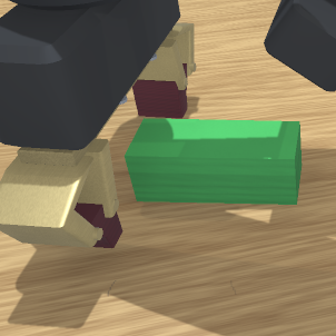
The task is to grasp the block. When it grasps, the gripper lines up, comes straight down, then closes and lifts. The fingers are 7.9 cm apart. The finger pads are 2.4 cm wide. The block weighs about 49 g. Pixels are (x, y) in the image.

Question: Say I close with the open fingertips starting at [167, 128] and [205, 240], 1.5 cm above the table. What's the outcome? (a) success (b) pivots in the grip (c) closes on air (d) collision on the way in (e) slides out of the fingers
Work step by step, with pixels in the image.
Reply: Way in: clear.
The fingers overlap it by 1.2 cm from their tips.
Width at the pads: 3.2 cm
Once gripped, the pads press on it head-on.
Weight: about 49 g
Center of mass: [219, 160], 1.9 cm horizontally from the middle of where it's gripped
The pads can hold that.
Answer: a
